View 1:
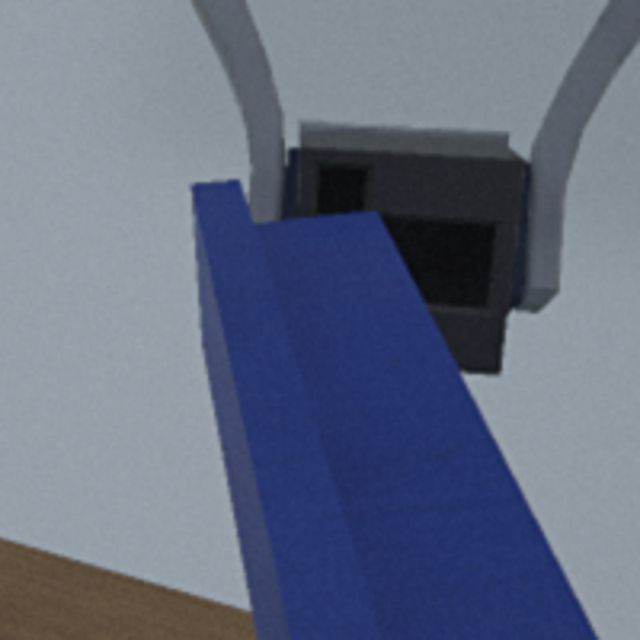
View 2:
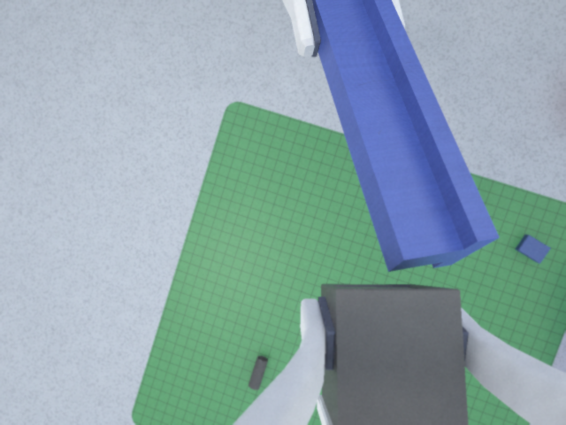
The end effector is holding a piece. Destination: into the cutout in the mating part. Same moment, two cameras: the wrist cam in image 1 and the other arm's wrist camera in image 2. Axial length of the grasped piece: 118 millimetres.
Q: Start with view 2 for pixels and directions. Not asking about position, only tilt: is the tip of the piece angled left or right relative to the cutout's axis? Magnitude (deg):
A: 16° right
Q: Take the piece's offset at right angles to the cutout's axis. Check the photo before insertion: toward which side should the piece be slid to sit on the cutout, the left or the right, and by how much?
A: The left, 16 mm
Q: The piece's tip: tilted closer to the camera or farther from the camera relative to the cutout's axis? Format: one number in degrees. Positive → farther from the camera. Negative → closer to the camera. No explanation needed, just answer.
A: -11
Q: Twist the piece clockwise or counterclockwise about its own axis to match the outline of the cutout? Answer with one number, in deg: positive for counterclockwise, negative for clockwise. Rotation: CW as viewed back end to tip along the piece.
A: -7
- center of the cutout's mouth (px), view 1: x=401, y=262
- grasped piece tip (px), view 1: x=286, y=258
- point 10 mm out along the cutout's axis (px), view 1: x=403, y=273
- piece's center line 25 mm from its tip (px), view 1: x=314, y=339
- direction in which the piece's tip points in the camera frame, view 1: [-0.02, -0.47, 0.88]
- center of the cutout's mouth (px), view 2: x=381, y=286
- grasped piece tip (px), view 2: x=435, y=259
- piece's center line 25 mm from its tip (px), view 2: x=408, y=186
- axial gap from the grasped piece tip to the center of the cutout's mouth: 0.8 cm
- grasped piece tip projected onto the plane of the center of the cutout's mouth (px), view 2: x=436, y=286
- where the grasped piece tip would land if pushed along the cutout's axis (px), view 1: x=288, y=250
